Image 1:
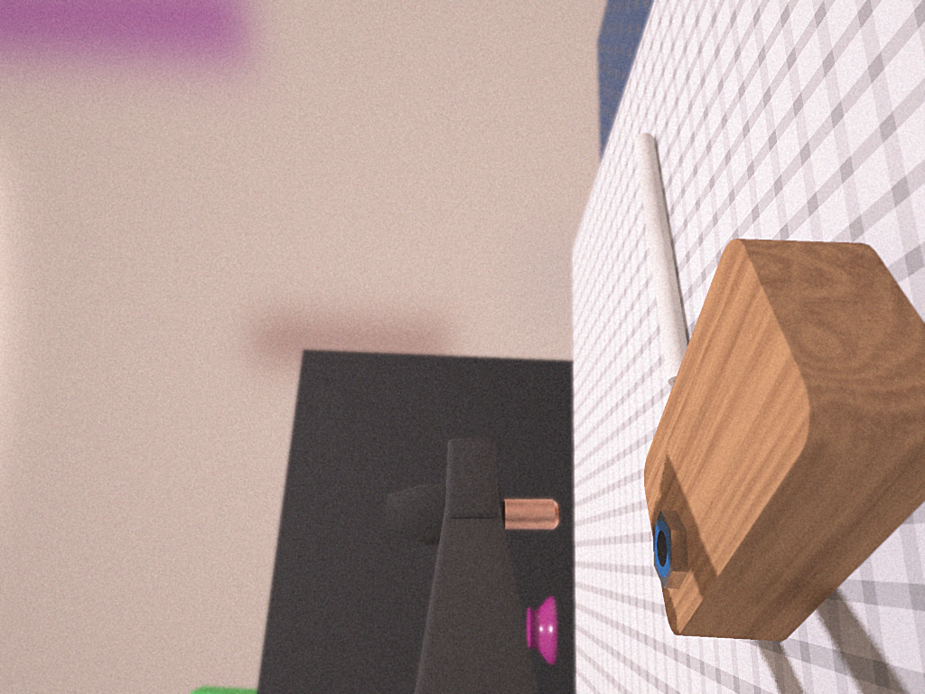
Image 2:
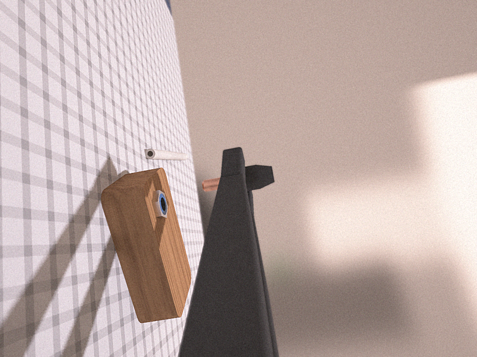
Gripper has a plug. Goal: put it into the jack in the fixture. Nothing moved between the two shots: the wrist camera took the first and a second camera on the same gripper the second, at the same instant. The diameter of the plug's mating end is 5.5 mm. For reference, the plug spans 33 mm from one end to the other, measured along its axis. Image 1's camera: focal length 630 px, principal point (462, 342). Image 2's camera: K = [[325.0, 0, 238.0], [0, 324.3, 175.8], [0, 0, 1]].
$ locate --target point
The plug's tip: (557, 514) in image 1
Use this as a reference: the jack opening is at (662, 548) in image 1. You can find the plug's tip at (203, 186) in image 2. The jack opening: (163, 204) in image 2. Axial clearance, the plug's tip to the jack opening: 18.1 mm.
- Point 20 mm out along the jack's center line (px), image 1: (550, 542)

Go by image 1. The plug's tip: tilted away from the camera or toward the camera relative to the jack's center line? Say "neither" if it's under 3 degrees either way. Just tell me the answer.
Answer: neither
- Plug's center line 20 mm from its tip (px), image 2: (245, 178)
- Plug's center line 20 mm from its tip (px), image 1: (453, 514)

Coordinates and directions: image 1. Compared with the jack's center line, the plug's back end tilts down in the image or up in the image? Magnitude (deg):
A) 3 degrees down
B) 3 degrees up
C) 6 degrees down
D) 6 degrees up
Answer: A
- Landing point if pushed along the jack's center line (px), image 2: (165, 193)

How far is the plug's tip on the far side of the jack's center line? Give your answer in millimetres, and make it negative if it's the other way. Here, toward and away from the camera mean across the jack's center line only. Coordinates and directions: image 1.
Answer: 6.1
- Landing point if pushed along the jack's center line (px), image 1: (651, 518)

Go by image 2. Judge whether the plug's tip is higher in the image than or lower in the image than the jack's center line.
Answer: Higher
